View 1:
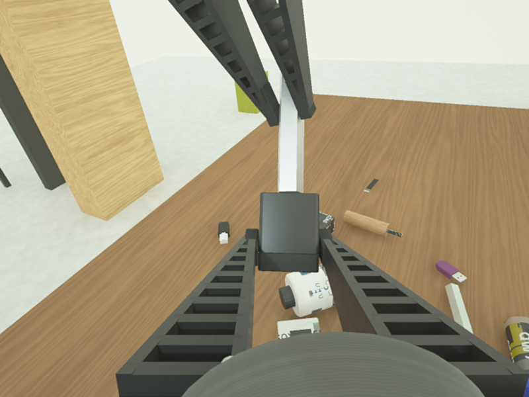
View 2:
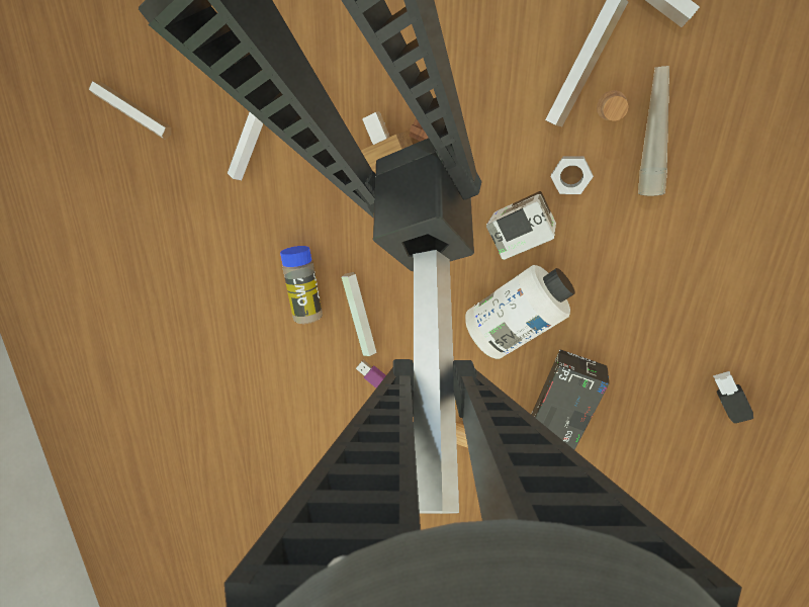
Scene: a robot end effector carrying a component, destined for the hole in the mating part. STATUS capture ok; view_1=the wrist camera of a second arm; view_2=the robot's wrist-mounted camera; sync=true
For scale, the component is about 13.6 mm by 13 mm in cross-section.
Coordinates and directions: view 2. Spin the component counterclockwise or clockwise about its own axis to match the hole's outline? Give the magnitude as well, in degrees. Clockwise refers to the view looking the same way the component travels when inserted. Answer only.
Counterclockwise, 11 deg
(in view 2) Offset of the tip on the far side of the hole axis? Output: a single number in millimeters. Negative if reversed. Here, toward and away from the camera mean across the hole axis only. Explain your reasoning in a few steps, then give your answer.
View 2: tip at (429, 259), hole at (424, 247)
View 1: tip at (289, 193), hole at (288, 197)
Let g be the gap along the axis, d the offset away from view 2's camera, and s the offset to the right in view 2
s ≈ 1.7 mm
In view 2 it looks 4.2 mm out along the axis: 0.85 g + 0.52 d = 4.2
In view 1 it looks 1.9 mm out along the axis: 0.99 g - 0.13 d - 0.07 s = 1.9
Solving: g = 2.6 mm, d = 3.9 mm
Answer: 3.9
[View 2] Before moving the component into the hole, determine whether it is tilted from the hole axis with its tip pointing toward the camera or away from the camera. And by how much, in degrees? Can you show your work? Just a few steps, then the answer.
Tip at (429, 259)
50 mm back along its center line: (432, 396)
If it were straight, that would be at (432, 396)
The difference has a component of 0.2 px away from the camera
At about 0.78 px/mm, that's 0.2 / 0.78 = 0.3 mm
Its rear end leans asin(0.3 / 50) = 0° that way
Answer: 0 deg
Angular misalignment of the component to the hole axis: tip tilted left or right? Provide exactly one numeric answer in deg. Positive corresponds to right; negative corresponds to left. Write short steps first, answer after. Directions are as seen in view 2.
Tip at (429, 259)
50 mm back along its center line: (432, 396)
If it were straight, that would be at (432, 396)
The difference has a component of 0.1 px right
At about 3.16 px/mm, that's 0.1 / 3.16 = 0.0 mm
Its rear end leans asin(0.0 / 50) = 0° that way
Answer: 0
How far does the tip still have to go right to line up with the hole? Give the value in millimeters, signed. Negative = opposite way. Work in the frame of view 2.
-1.7
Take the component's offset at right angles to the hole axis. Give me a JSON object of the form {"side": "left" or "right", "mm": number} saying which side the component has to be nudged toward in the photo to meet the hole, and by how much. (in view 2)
{"side": "left", "mm": 1.7}
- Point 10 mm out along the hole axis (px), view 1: (289, 177)
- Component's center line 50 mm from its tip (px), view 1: (291, 101)
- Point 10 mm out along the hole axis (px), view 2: (425, 272)
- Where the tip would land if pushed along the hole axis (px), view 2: (429, 253)
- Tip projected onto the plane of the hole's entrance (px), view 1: (289, 198)
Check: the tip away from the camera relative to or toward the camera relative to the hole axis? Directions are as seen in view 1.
Away
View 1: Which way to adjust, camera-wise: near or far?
Near.
